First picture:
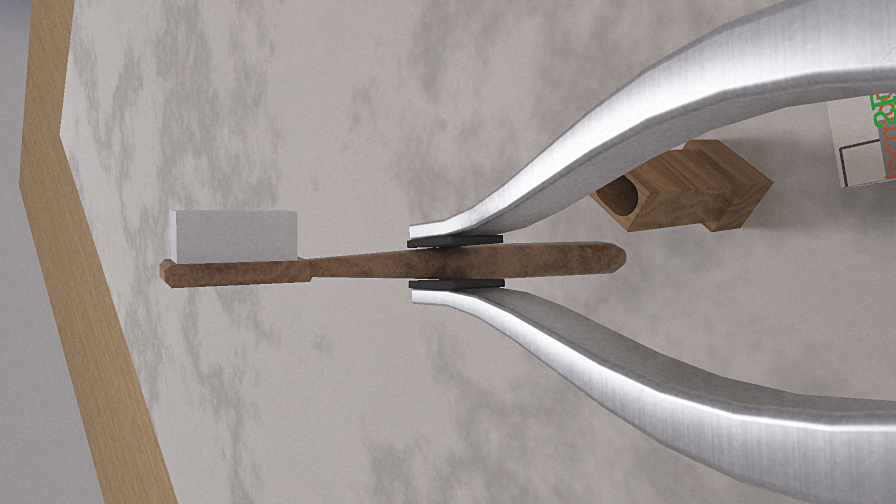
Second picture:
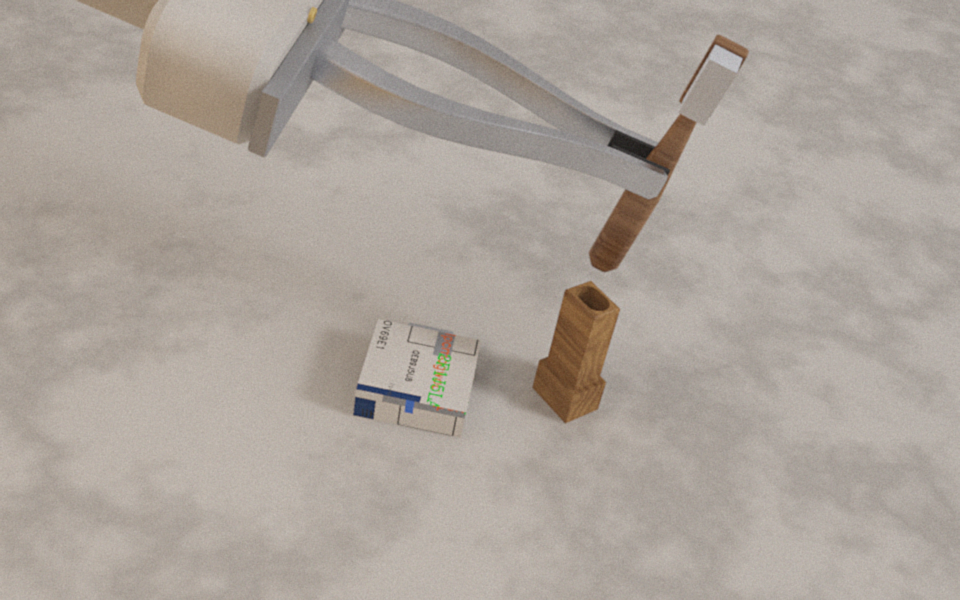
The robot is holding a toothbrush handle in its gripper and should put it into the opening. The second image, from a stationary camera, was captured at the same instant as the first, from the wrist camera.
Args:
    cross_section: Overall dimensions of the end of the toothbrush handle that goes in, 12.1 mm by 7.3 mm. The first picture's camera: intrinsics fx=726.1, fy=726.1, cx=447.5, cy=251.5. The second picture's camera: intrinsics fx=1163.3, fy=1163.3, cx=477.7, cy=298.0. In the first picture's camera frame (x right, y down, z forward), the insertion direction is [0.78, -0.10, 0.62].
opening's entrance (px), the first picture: (616, 191)
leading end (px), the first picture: (616, 256)
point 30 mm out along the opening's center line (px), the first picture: (528, 197)
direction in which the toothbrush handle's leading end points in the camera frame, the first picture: [0.89, -0.03, 0.45]
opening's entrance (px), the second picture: (592, 298)
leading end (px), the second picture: (599, 266)
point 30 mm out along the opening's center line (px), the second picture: (611, 231)
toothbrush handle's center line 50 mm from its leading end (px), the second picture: (659, 166)
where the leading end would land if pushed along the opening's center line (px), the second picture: (598, 271)
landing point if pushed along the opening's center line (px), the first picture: (623, 255)
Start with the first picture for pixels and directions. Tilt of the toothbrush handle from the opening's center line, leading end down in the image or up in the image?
down
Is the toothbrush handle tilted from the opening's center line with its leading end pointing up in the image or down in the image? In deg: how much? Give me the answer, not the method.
down, 5°
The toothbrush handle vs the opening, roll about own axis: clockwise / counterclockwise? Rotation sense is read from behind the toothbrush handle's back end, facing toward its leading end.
counterclockwise
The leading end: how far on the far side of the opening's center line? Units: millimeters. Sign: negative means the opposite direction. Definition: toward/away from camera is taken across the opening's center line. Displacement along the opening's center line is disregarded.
0.0
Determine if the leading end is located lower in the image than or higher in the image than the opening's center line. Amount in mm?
lower, 15.6 mm
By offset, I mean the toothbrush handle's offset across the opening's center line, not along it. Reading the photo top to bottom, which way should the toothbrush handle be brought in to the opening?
Toward the top
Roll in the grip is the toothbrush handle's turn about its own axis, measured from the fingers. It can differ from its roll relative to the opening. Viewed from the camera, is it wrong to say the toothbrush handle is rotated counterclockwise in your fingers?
Yes
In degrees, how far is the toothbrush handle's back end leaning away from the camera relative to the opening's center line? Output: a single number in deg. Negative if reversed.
11
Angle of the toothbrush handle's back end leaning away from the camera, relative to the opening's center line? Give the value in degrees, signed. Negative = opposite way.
11
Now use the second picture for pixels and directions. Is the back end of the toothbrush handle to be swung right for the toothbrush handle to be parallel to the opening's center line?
no
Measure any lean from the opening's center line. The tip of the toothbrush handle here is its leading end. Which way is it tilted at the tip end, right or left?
left
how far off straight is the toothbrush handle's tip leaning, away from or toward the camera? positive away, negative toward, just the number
+4°
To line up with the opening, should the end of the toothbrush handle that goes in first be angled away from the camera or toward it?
toward
